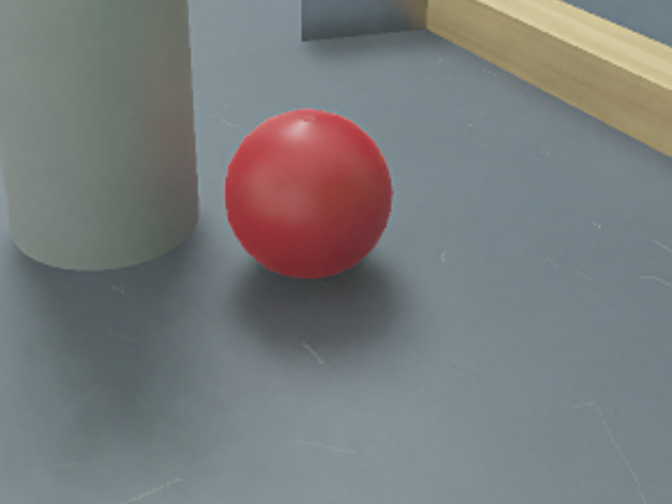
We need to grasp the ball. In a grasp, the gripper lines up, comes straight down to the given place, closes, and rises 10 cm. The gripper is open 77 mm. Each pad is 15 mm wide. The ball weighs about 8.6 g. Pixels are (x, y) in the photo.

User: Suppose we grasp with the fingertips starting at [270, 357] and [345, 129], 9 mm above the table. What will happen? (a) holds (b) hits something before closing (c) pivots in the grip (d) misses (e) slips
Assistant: a
